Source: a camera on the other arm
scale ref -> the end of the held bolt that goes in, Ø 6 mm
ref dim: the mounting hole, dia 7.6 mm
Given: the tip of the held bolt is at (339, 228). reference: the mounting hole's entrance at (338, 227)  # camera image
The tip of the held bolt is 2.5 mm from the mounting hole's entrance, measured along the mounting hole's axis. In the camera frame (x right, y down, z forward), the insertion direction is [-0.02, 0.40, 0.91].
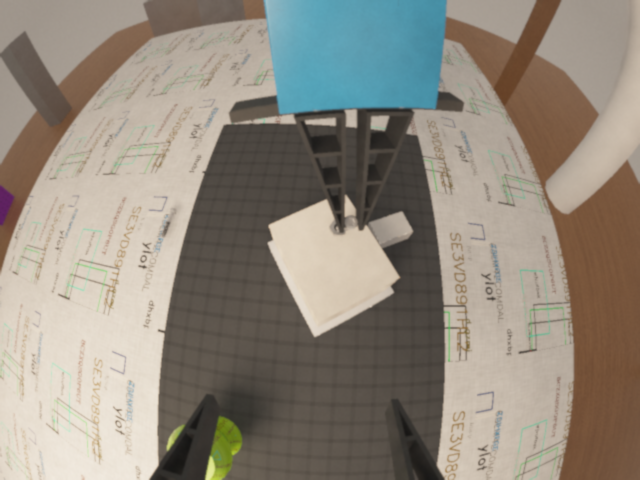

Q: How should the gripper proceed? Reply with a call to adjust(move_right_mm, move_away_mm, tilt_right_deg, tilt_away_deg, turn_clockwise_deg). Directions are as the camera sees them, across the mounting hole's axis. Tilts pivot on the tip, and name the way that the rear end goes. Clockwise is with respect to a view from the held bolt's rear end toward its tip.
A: adjust(-0.9, 2.1, -9, 19, 0)
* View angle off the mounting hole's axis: 27.2°
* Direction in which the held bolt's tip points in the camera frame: [-0.12, 0.06, 0.99]
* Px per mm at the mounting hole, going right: 1.3
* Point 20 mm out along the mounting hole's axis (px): (341, 214)
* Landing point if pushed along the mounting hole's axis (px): (339, 229)
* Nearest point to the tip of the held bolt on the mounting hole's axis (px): (339, 225)
